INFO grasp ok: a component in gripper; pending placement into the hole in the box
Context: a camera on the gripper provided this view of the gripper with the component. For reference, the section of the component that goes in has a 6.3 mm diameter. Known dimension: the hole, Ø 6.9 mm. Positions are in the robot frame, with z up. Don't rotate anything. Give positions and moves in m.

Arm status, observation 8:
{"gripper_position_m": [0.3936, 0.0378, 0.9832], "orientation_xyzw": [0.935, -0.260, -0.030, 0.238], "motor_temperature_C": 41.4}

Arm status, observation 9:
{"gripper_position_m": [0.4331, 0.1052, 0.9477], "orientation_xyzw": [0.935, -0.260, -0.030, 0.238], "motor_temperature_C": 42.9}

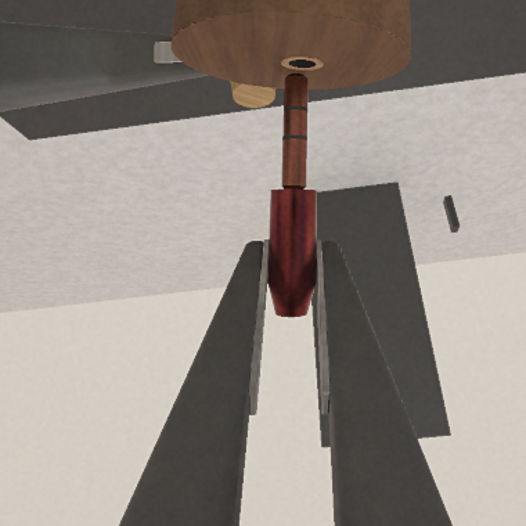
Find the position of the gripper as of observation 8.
[0.3936, 0.0378, 0.9832]
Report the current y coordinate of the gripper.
0.1052
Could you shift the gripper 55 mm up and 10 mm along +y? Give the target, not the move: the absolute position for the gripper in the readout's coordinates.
[0.4331, 0.1152, 1.0027]
